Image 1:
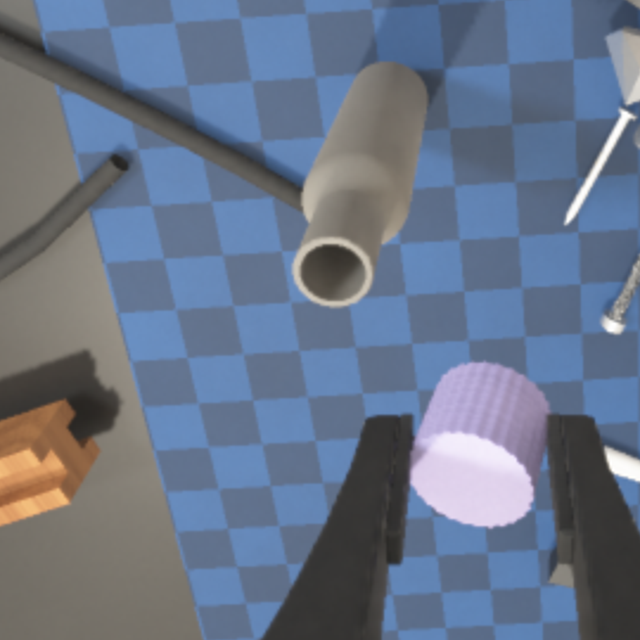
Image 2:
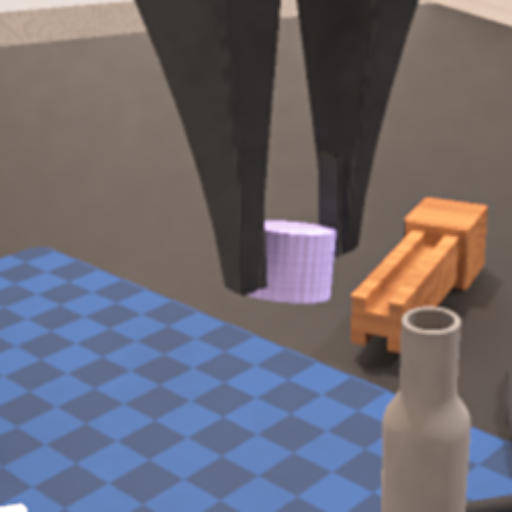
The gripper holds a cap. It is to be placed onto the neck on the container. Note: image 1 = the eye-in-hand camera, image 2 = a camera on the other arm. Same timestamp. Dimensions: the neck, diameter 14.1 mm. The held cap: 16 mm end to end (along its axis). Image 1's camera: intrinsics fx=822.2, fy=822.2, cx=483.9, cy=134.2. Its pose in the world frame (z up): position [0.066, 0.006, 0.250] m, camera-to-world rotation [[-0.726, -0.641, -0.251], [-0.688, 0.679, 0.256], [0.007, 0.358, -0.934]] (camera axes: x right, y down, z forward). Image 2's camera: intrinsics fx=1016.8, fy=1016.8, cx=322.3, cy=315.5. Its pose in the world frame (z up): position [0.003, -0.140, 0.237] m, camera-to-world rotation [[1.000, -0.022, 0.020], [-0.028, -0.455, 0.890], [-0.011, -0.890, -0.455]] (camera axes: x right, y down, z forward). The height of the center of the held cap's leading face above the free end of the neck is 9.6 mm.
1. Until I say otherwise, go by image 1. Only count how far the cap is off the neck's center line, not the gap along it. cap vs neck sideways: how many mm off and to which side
30 mm, right
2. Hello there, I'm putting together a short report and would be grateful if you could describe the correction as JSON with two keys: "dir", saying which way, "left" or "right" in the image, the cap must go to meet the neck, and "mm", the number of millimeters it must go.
{"dir": "left", "mm": 30}
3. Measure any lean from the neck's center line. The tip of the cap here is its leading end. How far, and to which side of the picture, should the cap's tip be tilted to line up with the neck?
14° to the left
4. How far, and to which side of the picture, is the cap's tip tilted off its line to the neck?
14° to the right
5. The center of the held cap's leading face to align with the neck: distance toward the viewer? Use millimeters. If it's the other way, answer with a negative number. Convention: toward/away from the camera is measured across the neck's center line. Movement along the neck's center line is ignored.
+17
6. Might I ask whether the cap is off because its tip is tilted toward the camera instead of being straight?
Yes
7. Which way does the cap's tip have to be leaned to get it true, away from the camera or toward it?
Away
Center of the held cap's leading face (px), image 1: (492, 408)
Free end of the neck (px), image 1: (333, 273)
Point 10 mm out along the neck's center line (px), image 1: (322, 304)
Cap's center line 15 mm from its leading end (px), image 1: (469, 478)
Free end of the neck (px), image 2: (431, 319)
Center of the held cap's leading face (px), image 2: (285, 293)
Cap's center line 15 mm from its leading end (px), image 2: (290, 229)
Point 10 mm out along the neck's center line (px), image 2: (432, 282)
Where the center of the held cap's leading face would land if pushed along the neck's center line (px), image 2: (286, 330)
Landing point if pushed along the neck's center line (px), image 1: (491, 373)
